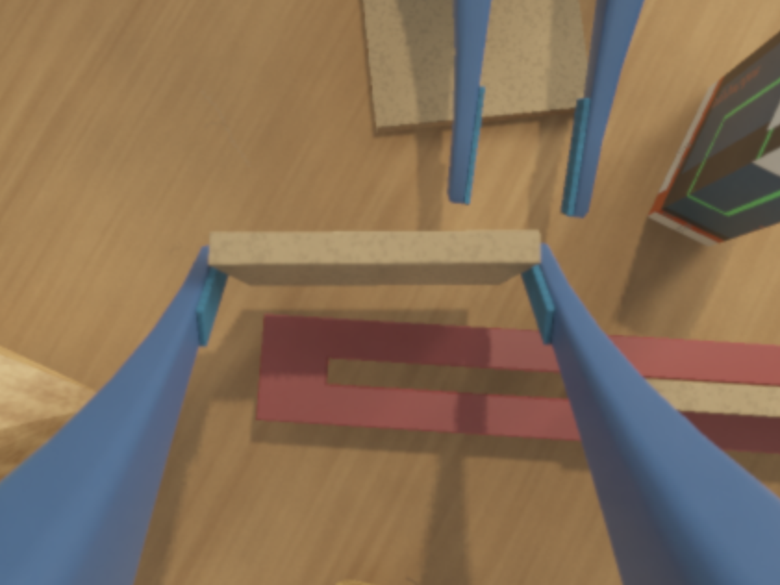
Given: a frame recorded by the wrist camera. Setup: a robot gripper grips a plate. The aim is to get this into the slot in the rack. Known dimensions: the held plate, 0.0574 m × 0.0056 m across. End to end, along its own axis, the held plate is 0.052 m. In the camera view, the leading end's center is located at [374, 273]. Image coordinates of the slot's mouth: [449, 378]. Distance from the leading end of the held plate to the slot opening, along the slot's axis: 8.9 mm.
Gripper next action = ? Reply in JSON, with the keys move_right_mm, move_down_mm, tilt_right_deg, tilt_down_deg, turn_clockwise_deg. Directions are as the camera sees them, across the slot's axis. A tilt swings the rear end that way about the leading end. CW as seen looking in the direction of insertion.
{"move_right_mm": 17.6, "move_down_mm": 24.2, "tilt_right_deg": 0, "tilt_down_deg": 0, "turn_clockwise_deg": 4}
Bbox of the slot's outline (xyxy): [326, 358, 572, 399]
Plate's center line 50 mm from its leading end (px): [373, 248]
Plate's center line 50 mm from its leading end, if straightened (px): [374, 246]
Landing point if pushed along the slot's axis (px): [374, 276]
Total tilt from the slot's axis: 0 degrees
